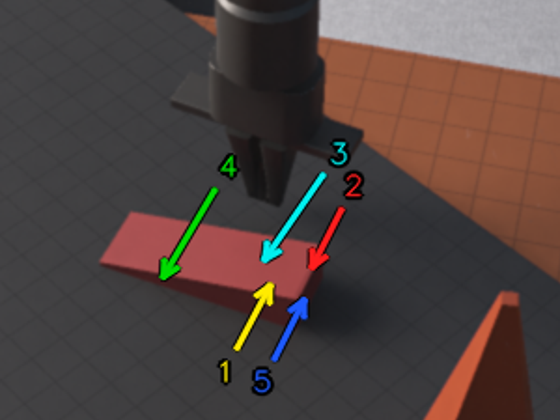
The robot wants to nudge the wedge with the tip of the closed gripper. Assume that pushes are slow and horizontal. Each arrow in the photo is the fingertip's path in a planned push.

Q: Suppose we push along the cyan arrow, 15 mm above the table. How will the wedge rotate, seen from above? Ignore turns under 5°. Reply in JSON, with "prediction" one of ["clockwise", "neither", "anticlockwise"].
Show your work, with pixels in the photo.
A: The push goes from (323, 175) to (264, 259).
In the photo, it goes mostly down.
The center of mass is at (235, 269). Projected to the push's height, it's at (235, 257).
The push's line passes right of the center of mass.
Pushing down, right of the center of mass, turns it clockwise.
Answer: {"prediction": "clockwise"}
